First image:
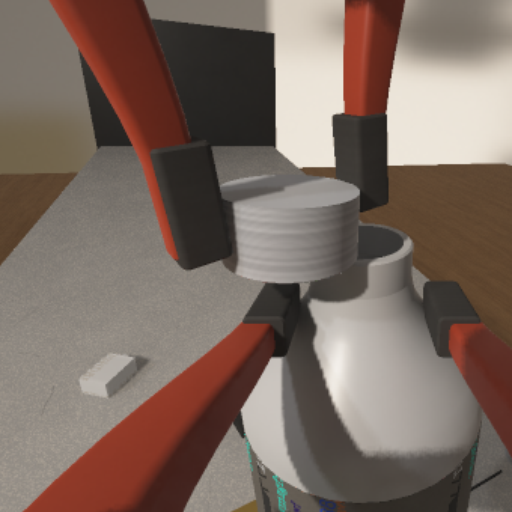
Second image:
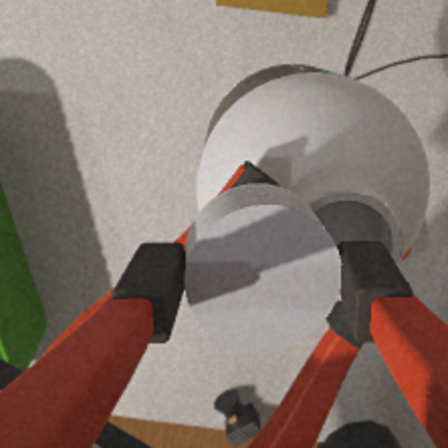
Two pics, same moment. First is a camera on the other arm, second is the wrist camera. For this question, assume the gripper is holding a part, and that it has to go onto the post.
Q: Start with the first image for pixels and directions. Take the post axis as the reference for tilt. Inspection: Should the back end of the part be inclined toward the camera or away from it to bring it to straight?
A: The back end should be inclined 2° toward the camera.
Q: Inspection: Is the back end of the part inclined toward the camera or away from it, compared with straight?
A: The back end is inclined 2° away from the camera.
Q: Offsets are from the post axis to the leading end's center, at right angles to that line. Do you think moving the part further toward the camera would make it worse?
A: Yes
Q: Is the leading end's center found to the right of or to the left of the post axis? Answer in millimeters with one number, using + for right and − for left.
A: -16
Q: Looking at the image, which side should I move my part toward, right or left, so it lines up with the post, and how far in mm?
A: Right, 16 mm
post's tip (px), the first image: (361, 240)
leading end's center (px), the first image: (291, 253)
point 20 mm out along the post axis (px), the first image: (360, 161)
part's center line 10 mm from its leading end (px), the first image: (290, 210)
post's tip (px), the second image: (344, 247)
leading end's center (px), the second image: (255, 249)
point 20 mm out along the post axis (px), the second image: (367, 290)
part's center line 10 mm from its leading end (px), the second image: (261, 269)
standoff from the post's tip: 2 mm
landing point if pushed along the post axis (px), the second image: (255, 246)
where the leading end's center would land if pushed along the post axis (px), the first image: (292, 261)
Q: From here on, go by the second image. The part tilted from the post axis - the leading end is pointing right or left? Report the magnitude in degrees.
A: 4° left
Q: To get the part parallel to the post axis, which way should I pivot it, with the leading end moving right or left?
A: right
